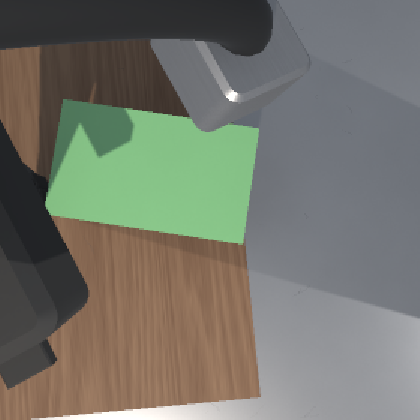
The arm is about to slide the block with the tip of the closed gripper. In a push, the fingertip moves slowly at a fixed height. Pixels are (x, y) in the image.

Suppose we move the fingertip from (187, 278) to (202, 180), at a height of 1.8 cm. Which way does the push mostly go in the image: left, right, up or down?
up

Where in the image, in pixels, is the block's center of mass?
(156, 177)

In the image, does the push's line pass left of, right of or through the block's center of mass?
Right of it

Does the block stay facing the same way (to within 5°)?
No
